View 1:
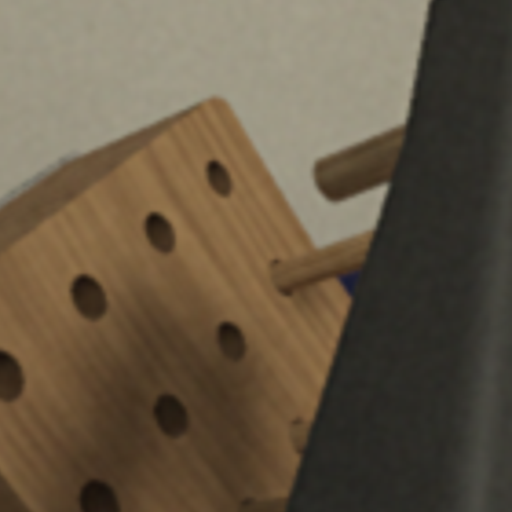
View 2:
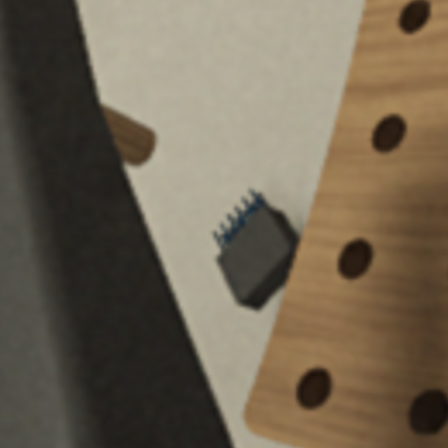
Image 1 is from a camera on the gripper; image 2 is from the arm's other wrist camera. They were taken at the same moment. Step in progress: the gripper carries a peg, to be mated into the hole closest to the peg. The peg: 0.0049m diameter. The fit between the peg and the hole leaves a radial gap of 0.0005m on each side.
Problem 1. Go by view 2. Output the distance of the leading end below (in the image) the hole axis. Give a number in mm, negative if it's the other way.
-1.4

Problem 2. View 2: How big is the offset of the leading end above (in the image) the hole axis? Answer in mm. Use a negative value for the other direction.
1.4

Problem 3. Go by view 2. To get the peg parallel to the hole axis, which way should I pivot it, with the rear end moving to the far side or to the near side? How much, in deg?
Can't tell exactly from this view: probably between 13 deg to the near side and 16 deg to the far side. A closer look or another angle would help.

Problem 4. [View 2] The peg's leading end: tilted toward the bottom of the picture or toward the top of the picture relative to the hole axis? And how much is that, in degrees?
Hard to tell from this view: probably between 25 deg up and 5 deg down. I'd look again from closer, or from another side.

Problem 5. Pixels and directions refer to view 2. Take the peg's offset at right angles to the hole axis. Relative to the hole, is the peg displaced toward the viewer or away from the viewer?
Away from the viewer

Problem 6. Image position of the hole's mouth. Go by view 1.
(89, 297)

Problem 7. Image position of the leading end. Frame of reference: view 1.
(325, 181)

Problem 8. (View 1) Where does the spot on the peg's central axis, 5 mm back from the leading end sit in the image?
(364, 166)

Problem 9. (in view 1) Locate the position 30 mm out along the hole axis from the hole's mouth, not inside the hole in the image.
(274, 235)

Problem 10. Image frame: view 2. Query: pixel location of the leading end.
(143, 148)

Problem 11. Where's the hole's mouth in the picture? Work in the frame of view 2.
(355, 259)

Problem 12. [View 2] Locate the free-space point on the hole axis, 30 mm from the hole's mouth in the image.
(201, 191)

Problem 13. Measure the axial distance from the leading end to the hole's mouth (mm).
37.7 mm

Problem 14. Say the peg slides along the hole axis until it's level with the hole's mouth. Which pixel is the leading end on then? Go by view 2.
(343, 242)

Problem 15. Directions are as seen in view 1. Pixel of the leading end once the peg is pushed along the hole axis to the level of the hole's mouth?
(85, 269)
